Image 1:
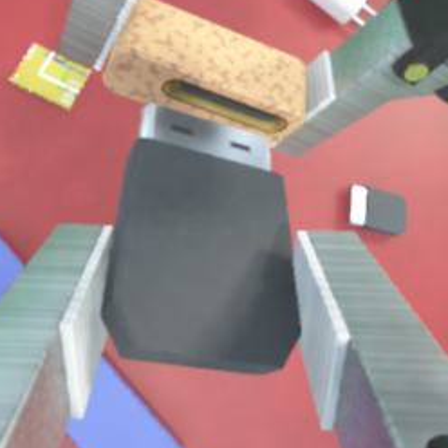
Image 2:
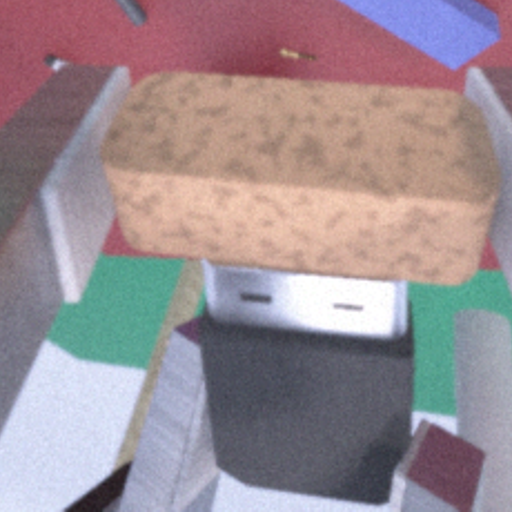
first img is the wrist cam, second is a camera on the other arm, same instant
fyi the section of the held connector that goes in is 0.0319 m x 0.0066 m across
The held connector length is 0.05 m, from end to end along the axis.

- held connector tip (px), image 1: (206, 128)
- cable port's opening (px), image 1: (226, 107)
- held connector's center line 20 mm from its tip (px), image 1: (205, 202)
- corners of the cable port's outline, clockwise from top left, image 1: (170, 77), (290, 121), (275, 134), (161, 93)
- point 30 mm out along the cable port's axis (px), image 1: (210, 222)
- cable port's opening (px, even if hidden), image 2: (333, 223)
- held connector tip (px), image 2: (302, 256)
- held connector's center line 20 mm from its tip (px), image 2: (307, 350)
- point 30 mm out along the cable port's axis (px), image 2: (329, 332)
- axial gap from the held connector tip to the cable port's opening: 8.1 mm
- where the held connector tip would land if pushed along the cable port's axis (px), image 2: (302, 222)
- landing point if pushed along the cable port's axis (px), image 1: (210, 100)
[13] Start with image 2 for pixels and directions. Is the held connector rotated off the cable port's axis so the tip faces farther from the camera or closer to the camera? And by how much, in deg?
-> 11.4 degrees farther
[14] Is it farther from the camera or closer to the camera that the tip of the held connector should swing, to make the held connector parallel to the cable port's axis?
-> closer
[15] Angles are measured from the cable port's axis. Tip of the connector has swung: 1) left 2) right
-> 1
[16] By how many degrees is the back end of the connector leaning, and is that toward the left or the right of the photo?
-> 2.1°, toward the right.
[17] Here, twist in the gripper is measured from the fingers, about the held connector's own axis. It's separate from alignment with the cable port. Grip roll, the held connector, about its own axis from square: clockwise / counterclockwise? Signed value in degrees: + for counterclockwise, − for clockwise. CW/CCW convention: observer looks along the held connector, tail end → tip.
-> -22.8
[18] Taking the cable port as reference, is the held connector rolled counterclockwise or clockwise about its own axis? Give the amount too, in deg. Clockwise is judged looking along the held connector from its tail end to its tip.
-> 0.5 degrees counterclockwise
